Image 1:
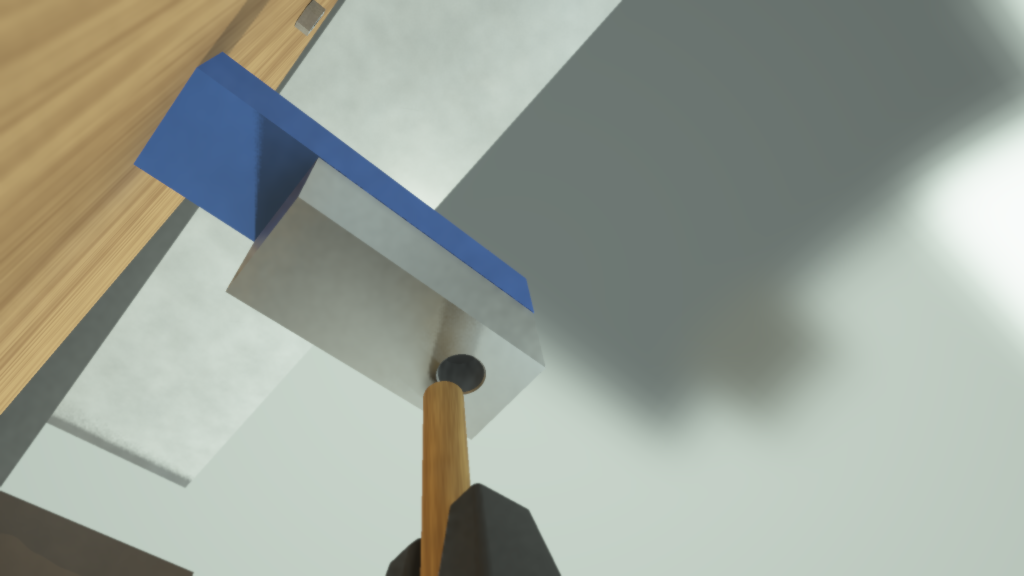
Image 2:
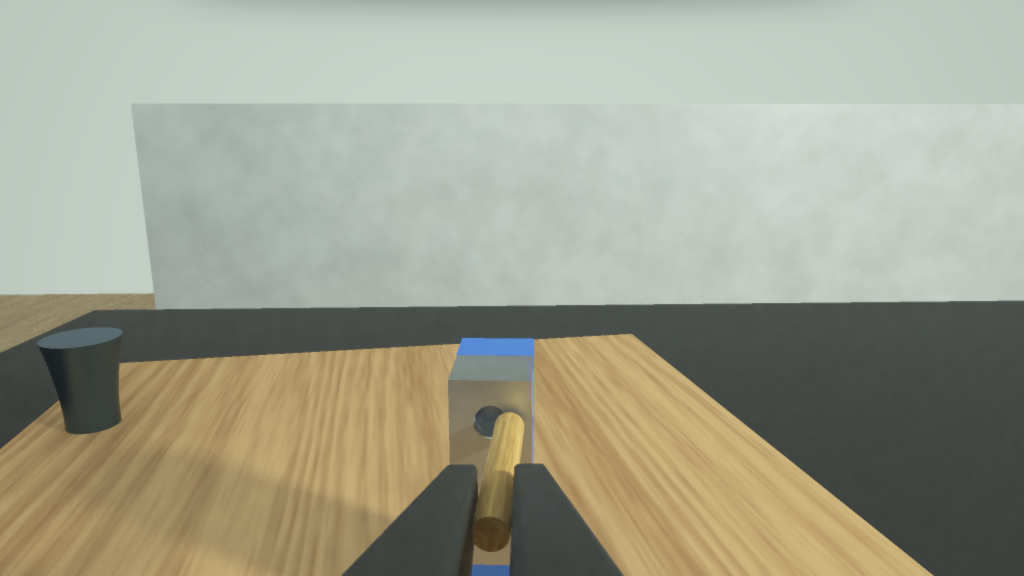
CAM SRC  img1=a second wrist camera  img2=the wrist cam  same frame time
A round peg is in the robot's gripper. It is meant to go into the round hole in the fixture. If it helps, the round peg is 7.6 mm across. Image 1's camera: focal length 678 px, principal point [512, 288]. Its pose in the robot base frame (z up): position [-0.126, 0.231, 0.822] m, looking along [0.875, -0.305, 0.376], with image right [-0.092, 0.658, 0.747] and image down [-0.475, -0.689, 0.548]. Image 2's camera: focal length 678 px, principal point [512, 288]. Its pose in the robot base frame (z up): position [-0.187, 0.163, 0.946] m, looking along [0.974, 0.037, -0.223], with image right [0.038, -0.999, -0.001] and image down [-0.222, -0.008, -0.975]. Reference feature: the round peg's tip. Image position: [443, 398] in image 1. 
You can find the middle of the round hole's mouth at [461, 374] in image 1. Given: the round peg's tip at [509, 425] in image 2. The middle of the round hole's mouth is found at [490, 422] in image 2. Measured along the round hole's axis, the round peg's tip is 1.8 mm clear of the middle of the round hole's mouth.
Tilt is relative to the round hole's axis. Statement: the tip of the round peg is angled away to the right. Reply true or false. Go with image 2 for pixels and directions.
true
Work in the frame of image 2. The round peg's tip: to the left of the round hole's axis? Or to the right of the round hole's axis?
right
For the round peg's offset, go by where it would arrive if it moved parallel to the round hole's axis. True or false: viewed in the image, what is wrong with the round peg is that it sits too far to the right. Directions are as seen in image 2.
True
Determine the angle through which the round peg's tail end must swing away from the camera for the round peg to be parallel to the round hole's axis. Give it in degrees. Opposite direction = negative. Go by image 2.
-1
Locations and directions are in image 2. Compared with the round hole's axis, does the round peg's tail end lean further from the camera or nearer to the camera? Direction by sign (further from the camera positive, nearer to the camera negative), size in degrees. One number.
1
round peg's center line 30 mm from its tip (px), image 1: [447, 517]
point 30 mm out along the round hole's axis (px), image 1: [466, 493]
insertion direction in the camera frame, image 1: [-0.09, -0.48, 0.88]
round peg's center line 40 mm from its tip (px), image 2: [494, 510]
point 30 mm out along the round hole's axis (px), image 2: [480, 479]
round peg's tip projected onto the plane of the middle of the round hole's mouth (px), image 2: [509, 423]
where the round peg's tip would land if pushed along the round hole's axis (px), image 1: [443, 392]
